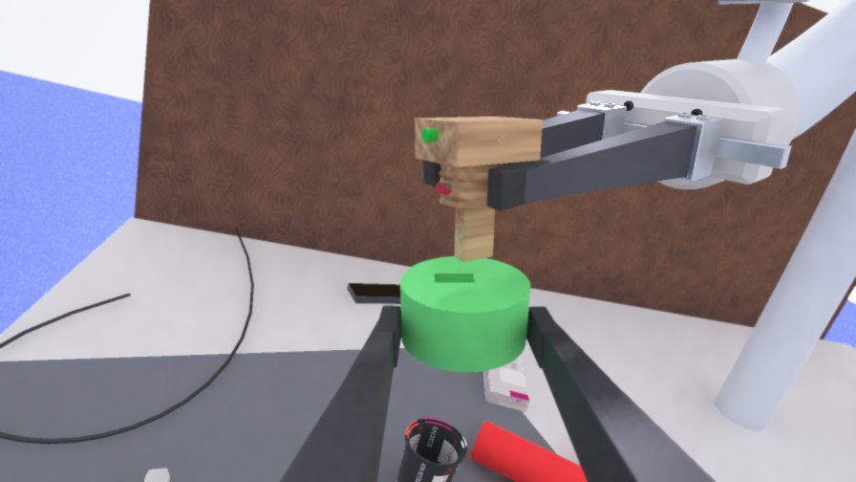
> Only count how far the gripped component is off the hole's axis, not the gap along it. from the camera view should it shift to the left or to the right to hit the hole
to the left
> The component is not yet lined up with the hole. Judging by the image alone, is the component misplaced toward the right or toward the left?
Toward the right
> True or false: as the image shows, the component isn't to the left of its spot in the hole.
True
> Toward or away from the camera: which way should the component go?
Toward the camera
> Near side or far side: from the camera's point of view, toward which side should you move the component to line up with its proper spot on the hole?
Near side
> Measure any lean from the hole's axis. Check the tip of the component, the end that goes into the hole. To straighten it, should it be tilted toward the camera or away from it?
Away from it
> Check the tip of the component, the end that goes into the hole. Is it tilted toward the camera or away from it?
Toward the camera
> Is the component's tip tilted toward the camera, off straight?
Yes.
